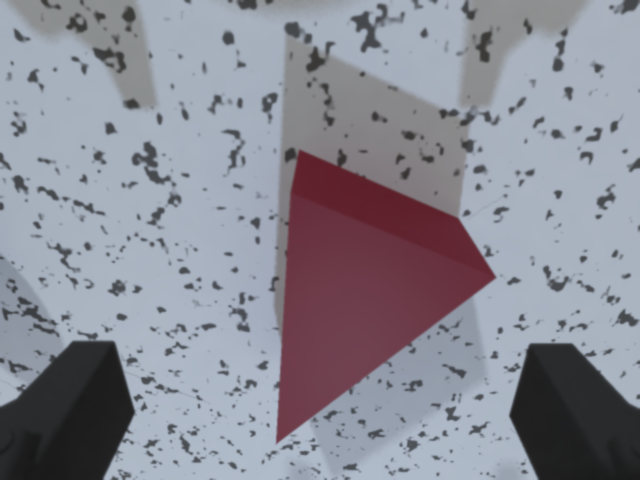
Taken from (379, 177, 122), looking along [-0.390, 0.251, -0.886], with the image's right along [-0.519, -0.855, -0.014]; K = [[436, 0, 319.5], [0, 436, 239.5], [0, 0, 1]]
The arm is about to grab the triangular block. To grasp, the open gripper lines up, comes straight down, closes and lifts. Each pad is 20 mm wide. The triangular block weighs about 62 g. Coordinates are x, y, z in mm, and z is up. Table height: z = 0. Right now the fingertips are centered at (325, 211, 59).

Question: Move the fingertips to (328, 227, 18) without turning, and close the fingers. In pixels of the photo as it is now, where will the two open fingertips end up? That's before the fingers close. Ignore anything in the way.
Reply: (131, 287) and (401, 288)

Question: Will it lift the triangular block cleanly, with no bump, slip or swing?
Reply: No
